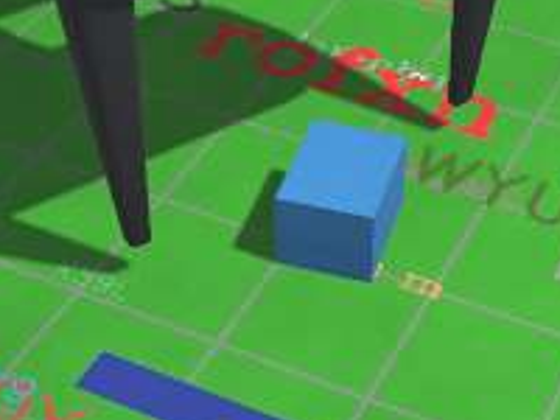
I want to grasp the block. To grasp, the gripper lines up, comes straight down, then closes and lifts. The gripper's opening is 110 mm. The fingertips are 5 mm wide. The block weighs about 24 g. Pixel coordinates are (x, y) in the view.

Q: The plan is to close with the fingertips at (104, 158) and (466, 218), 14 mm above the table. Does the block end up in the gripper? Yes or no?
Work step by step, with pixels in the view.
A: Way in: clear.
The fingers overlap it by 11 mm from their tips.
Width at the pads: 28 mm
Once gripped, the pads press on it head-on.
Weight: about 24 g
Center of mass: (341, 199), 1 mm horizontally from the middle of where it's gripped
The pads can hold that.
Answer: Yes
